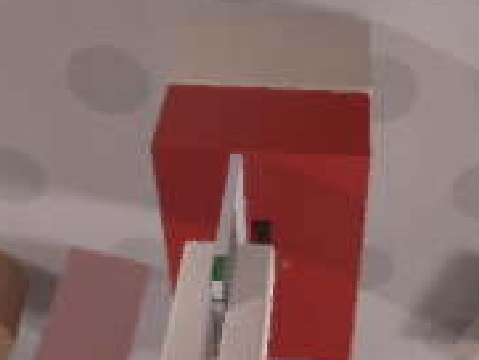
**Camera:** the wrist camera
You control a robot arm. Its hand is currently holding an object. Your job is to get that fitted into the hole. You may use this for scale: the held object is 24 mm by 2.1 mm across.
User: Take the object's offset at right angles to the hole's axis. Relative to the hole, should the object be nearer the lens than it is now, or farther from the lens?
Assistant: Farther

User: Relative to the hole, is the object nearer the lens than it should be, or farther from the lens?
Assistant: Nearer

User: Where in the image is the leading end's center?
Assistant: x=239, y=198

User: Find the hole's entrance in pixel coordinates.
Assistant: x=261, y=262

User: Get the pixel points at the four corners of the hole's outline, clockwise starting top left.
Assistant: x=250, y=221, x=270, y=221, x=271, y=300, x=253, y=299

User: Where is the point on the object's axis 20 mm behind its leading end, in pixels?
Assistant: x=228, y=272

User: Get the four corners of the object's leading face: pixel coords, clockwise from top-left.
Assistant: x=231, y=152, x=242, y=152, x=246, y=239, x=236, y=238

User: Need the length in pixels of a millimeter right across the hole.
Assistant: 4.5

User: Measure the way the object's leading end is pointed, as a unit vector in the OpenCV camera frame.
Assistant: [0.03, -0.69, 0.72]

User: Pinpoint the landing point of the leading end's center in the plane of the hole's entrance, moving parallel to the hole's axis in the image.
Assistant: x=239, y=192
